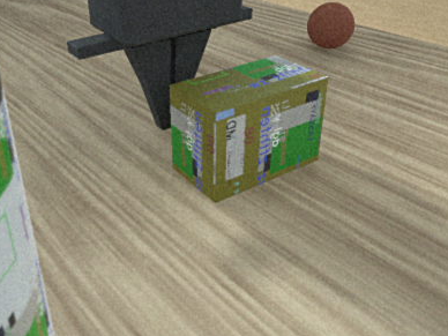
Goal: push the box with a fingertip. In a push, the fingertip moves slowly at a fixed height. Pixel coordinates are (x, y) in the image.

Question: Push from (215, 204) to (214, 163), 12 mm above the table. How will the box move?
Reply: It slides, and turns clockwise by about 15° (seen from above).
